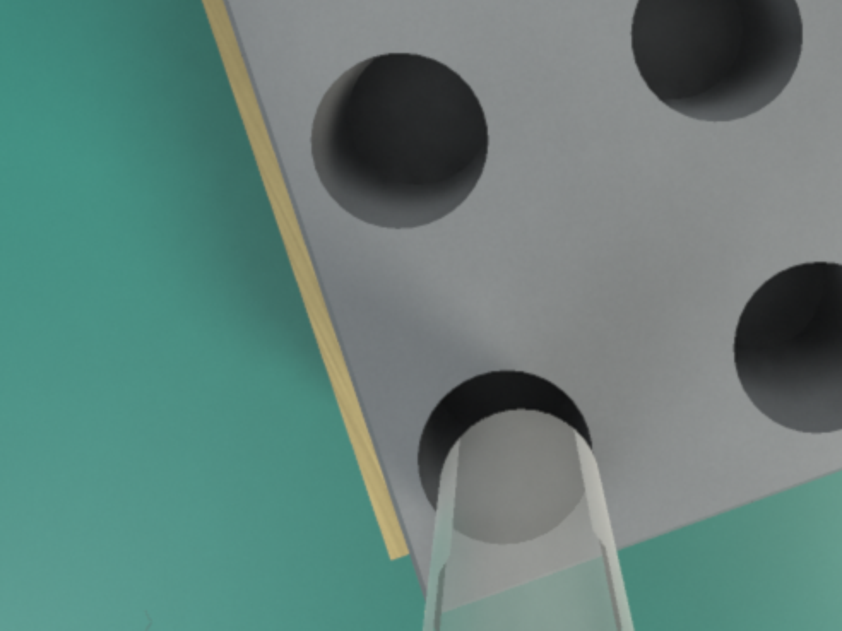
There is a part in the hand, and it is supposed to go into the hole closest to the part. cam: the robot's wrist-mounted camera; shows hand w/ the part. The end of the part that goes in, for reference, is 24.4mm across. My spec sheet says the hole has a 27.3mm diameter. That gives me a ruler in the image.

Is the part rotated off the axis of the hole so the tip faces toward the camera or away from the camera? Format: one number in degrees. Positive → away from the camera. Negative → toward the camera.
0

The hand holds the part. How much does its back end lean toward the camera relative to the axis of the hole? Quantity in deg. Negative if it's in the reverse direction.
0

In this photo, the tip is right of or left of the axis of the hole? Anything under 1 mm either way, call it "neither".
Right

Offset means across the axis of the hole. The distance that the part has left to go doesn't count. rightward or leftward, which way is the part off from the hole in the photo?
rightward

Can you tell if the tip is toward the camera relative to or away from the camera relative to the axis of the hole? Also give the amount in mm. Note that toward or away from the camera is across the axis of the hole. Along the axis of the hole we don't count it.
Away, 3 mm

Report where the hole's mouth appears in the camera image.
(505, 457)

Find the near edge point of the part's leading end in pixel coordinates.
(517, 415)

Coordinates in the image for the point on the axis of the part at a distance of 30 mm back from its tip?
(525, 600)

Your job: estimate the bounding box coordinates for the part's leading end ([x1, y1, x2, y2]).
[447, 415, 591, 558]

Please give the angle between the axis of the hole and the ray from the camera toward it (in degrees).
24°

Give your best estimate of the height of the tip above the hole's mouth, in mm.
4 mm

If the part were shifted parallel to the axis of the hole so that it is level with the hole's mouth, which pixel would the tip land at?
(519, 475)
